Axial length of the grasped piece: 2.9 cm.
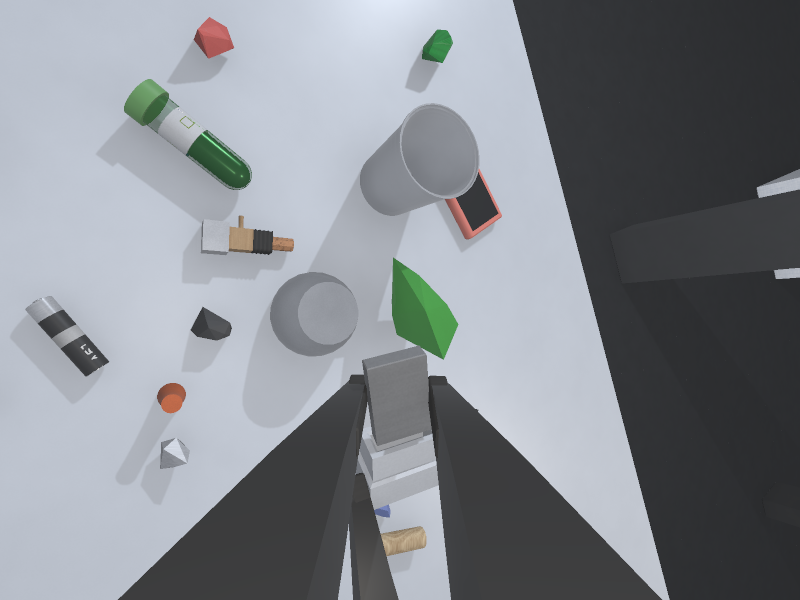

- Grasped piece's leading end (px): (401, 432)
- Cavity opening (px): (401, 432)
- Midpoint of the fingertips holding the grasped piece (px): (398, 386)
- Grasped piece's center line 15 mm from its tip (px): (398, 395)
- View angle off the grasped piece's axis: 48 degrees
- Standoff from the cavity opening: 2 mm
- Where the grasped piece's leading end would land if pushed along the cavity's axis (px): (401, 437)

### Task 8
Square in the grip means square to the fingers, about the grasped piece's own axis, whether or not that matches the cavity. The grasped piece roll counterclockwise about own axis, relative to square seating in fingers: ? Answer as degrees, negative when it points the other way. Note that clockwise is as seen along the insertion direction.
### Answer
20

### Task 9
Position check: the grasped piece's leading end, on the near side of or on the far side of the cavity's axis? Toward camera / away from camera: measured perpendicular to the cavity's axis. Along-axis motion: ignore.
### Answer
Near side

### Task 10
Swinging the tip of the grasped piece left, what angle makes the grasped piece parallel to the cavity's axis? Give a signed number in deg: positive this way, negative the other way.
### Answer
6

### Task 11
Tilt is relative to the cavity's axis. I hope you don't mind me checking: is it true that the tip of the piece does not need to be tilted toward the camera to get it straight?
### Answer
Yes

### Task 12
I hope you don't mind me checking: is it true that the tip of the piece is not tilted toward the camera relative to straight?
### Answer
No
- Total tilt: 8 degrees
